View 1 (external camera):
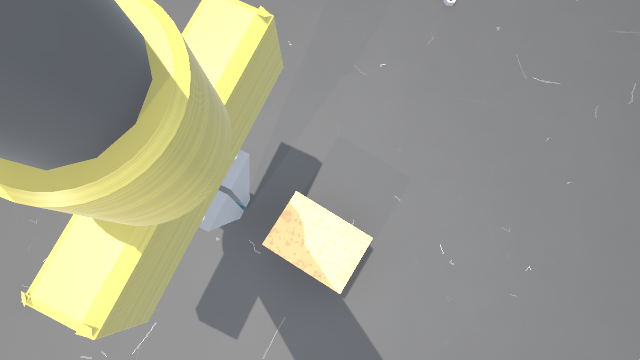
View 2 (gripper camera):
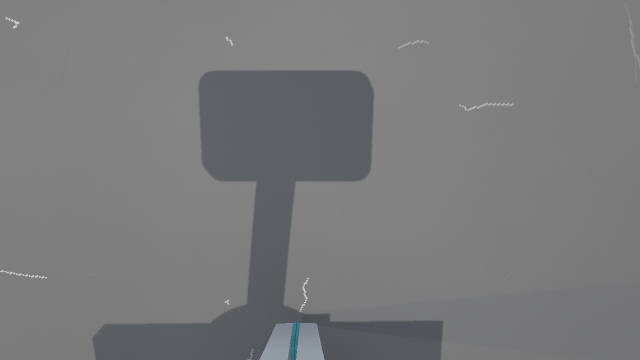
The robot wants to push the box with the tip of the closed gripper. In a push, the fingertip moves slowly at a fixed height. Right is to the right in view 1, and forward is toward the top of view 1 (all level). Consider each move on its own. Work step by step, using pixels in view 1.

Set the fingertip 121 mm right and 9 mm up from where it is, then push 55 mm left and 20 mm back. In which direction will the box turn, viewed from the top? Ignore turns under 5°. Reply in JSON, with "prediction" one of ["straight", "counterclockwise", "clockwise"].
Center of mass: (317, 242)
Path: (399, 206) to (327, 232)
Looking along the push, its line passes 5 mm right of the center of mass.
The fingertip meets that side 38° from head-on, so it slides along it, and the force ends up near the center of mass.
Answer: {"prediction": "straight"}

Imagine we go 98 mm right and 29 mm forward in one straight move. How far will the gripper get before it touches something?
Path of the gripper's tip: (242, 207) to (366, 172)
Height above the table: 7 mm to 7 mm
After 39 mm, a finger hits the box at (287, 205).
Answer: About 39 mm
